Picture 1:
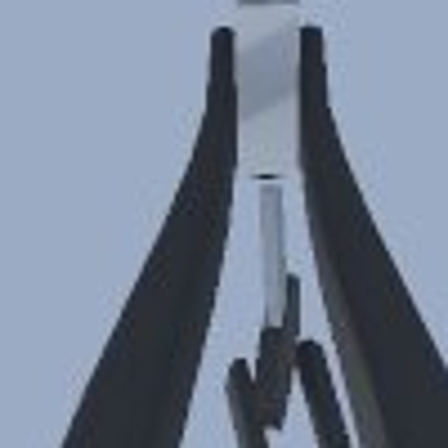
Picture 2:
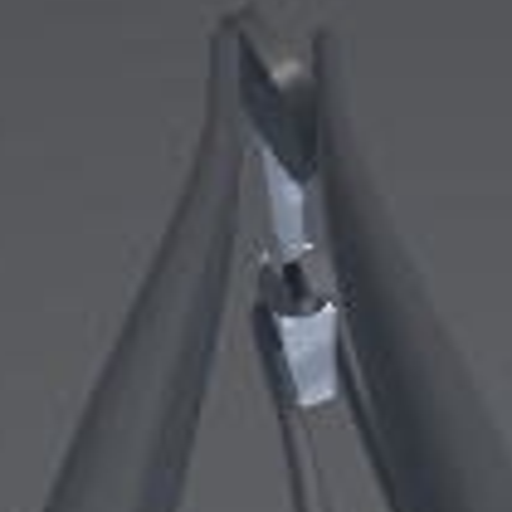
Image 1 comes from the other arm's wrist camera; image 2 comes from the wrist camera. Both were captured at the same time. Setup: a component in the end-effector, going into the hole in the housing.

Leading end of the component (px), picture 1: (268, 189)
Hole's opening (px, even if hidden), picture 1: (267, 144)
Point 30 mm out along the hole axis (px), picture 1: (268, 279)
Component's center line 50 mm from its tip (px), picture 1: (280, 384)
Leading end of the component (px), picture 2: (293, 251)
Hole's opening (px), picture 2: (296, 281)
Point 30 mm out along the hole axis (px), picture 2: (290, 178)
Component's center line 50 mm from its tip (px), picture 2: (266, 46)
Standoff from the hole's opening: 9.5 mm
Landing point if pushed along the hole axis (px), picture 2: (295, 281)
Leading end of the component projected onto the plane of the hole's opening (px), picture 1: (268, 143)
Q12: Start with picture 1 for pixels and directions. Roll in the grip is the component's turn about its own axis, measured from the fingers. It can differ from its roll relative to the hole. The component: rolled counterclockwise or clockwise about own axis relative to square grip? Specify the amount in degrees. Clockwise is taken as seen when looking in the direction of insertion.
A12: Unclear from this view: probably between 3° counterclockwise and 34° counterclockwise. A closer look or another angle would help.
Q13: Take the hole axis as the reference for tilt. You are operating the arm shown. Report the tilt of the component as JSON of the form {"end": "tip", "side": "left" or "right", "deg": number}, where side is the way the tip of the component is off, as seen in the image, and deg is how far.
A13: {"end": "tip", "side": "left", "deg": 2}
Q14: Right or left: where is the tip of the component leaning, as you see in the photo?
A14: left
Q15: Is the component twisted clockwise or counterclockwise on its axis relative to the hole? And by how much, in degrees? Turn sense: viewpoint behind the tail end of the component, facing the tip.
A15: Hard to tell from this view: probably between 14° clockwise and 17° counterclockwise. A closer look or another angle would help.
